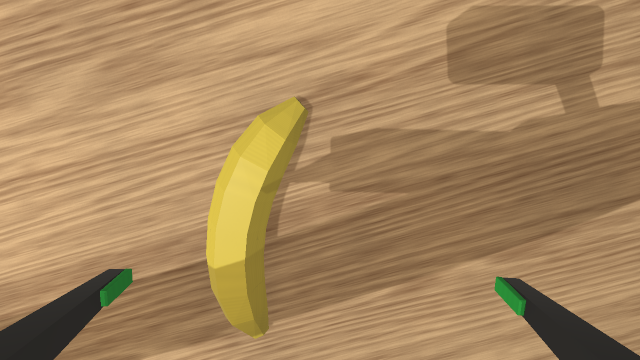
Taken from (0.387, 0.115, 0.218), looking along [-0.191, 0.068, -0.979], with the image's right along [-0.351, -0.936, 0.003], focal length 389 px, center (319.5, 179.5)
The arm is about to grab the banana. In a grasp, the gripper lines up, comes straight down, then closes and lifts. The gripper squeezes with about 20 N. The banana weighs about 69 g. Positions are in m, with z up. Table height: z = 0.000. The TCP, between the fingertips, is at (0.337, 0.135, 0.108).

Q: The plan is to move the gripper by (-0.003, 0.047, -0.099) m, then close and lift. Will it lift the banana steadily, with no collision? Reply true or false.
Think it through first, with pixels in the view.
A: Open fingertips: (141, 229) and (337, 234)
Their height above the table: 0.009 m
Way in: clear.
The fingers overlap it by 0.019 m from their tips.
Width at the pads: 0.031 m
Once gripped, the pads press on it about 5° from head-on.
Weight: about 69 g
Center of mass: (246, 224), 0.008 m horizontally from the middle of where it's gripped
The pads can hold that.
Answer: true

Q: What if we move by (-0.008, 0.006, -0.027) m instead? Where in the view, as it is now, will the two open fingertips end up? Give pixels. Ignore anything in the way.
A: (161, 267) and (453, 274)

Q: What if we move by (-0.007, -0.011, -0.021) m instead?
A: (197, 255) and (503, 262)

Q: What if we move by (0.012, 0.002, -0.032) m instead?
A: (153, 211) and (442, 217)

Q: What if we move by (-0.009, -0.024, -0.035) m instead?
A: (240, 234) and (520, 241)
